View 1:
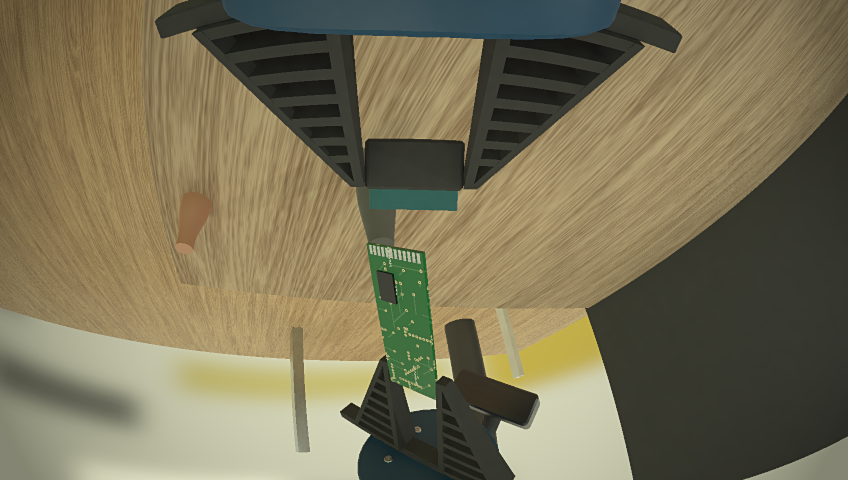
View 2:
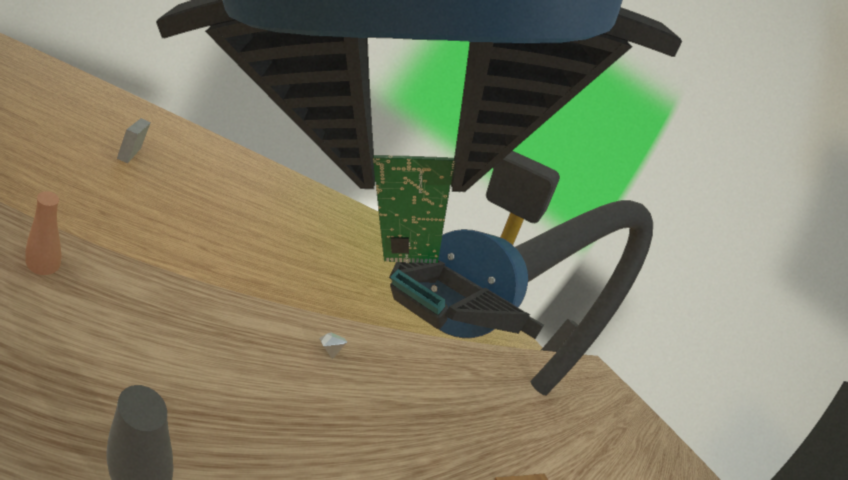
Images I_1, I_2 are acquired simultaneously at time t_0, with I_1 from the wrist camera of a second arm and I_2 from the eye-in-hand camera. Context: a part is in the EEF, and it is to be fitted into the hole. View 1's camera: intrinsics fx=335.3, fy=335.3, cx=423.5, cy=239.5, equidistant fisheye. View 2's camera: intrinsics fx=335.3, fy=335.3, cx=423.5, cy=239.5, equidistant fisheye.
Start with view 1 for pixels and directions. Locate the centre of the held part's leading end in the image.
(393, 247)

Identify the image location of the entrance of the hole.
(413, 207)

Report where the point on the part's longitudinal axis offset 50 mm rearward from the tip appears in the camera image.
(409, 360)

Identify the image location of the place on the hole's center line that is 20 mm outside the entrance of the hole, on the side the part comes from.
(412, 261)

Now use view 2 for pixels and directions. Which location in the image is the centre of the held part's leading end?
(410, 261)

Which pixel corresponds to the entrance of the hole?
(417, 288)

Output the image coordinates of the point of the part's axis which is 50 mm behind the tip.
(412, 192)

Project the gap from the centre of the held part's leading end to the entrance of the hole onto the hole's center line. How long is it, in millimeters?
13.0 mm

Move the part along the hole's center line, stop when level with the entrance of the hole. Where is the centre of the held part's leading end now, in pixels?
(412, 275)

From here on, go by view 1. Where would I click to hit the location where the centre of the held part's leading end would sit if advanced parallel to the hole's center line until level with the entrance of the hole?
(393, 210)

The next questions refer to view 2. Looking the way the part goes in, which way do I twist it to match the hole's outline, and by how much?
Clockwise, 37°

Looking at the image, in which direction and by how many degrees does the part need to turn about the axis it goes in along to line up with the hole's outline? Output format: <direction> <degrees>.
clockwise 37

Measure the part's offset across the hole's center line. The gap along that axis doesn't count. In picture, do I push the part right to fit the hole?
Yes

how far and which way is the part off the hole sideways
1.2 mm left

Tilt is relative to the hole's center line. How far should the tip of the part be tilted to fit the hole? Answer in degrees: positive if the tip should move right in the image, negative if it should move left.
+5°

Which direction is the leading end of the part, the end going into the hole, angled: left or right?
left

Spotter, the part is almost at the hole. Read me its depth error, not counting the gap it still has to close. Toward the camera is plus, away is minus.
-8.0 mm

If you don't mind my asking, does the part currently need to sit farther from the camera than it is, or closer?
closer

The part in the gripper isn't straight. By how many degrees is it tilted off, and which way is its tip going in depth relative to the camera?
5°, tip away from the camera

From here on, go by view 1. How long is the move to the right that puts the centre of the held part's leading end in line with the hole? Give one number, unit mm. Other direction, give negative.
6.7
